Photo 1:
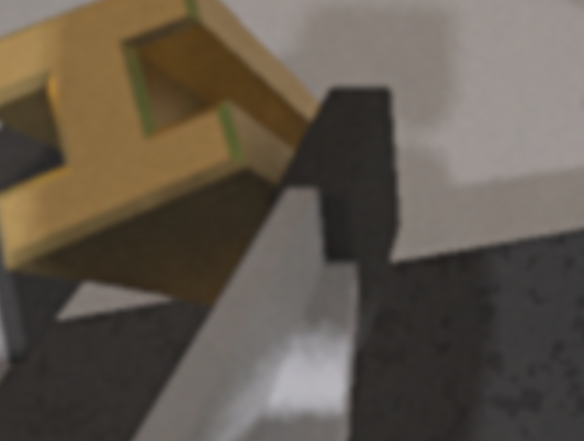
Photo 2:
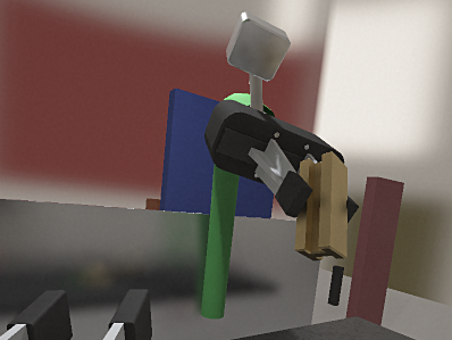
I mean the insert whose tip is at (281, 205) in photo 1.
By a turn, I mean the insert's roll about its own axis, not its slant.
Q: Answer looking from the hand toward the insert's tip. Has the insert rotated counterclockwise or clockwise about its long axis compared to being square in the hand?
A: Counterclockwise
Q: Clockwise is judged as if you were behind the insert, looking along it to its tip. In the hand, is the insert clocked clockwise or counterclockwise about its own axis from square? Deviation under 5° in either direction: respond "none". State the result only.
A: Counterclockwise
